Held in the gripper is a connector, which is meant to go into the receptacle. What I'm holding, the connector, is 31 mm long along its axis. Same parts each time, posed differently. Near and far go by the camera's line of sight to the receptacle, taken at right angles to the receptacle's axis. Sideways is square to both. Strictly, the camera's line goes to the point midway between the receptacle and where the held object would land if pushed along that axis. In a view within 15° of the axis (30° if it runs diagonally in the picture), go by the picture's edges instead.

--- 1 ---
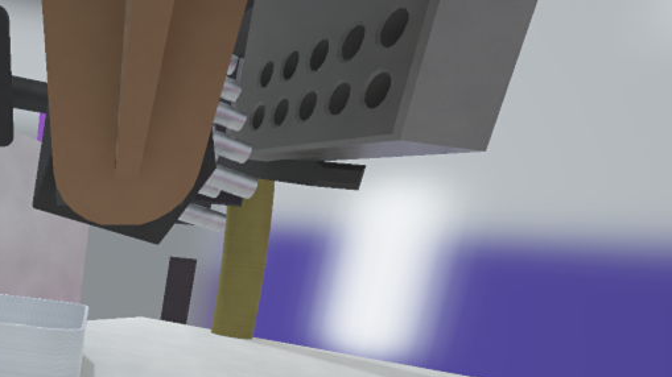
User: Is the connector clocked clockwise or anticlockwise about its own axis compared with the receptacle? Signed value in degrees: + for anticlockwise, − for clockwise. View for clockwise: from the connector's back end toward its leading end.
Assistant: -44

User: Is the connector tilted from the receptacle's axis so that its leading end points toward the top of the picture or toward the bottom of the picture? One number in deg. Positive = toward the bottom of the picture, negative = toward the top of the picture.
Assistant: 11

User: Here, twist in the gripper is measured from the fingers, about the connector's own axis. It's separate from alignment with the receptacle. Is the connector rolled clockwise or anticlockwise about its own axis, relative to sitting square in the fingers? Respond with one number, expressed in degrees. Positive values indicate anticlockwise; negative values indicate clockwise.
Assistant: -5

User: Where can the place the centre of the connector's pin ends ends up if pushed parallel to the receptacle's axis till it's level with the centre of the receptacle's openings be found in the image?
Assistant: [298, 149]

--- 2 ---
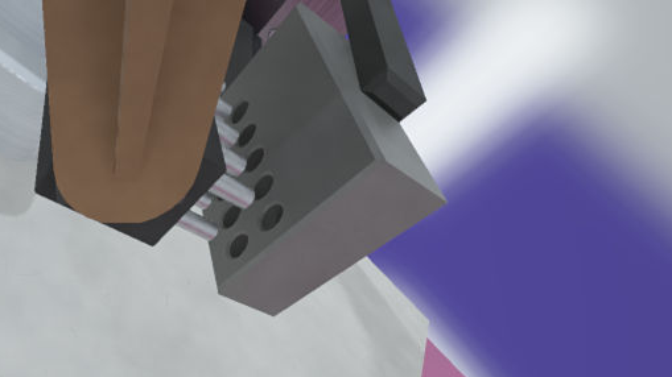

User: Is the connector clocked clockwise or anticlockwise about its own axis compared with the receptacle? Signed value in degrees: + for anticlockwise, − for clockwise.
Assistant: 0

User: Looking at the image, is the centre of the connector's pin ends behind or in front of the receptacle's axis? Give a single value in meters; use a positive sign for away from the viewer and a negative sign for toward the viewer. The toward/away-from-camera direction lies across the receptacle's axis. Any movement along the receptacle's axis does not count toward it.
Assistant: -0.005

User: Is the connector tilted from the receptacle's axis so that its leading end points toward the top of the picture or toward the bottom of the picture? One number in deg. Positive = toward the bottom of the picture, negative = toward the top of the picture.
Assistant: 1

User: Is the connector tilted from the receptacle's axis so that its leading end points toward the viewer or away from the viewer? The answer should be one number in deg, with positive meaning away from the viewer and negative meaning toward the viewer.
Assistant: -1

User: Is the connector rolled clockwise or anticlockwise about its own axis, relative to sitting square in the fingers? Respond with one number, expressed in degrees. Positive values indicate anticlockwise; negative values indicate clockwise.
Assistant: 0

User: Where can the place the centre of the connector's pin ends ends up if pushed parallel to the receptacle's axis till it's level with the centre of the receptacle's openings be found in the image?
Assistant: [252, 177]

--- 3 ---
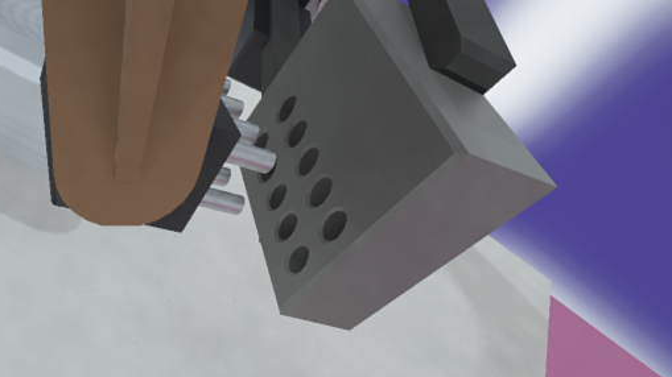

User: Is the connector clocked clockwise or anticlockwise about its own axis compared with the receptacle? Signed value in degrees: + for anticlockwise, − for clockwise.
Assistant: 6

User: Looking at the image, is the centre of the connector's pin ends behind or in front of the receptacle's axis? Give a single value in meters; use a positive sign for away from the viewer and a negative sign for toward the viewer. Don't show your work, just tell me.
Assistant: 0.005

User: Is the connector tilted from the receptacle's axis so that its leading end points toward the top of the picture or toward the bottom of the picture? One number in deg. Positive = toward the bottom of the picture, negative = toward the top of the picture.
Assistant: -2

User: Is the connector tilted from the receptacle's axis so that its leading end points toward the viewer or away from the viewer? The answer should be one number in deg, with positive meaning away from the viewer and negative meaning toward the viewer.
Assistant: 3

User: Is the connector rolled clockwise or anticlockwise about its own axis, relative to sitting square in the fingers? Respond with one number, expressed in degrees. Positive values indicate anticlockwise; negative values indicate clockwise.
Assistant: 6

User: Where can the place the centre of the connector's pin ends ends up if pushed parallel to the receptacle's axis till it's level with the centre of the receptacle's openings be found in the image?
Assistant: [286, 152]

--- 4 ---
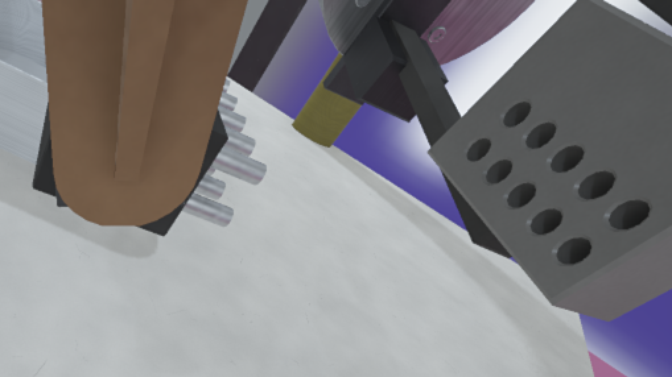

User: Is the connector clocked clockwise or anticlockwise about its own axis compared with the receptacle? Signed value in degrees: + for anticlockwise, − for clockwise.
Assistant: 3

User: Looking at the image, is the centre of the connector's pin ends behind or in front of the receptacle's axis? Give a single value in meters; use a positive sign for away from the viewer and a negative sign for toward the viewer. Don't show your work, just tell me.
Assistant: 0.005

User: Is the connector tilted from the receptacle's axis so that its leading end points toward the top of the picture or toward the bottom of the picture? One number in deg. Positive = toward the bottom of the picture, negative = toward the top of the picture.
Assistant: 4

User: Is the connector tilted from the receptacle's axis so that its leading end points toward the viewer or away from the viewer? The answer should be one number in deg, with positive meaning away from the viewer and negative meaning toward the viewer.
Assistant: -4

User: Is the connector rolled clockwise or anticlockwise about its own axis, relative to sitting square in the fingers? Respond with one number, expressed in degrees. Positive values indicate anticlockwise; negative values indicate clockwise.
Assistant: 7

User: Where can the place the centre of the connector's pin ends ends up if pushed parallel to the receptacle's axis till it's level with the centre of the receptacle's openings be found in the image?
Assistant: [475, 228]

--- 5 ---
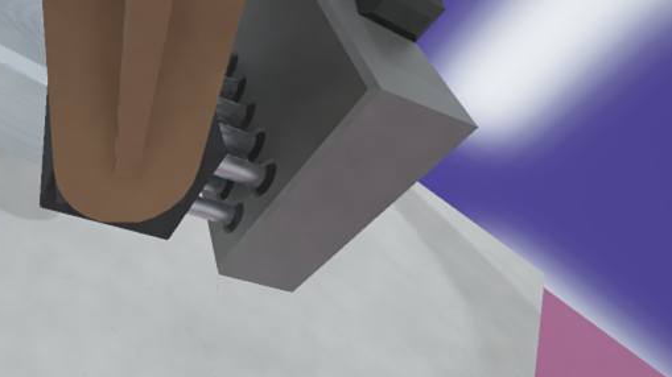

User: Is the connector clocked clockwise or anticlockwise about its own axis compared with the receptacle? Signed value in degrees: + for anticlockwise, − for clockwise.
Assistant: 0

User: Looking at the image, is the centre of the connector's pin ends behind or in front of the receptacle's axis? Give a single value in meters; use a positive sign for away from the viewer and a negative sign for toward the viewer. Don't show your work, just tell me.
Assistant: 0.000

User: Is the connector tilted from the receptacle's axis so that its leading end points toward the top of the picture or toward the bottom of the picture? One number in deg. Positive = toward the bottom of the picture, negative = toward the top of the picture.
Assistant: 0

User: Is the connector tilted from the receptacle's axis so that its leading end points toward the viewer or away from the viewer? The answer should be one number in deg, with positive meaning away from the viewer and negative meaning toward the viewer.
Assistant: 0

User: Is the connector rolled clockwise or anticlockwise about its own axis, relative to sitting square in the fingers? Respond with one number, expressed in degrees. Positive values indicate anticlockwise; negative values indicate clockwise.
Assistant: 0

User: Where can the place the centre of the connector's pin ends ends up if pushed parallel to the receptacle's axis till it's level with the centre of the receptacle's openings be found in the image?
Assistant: [231, 137]
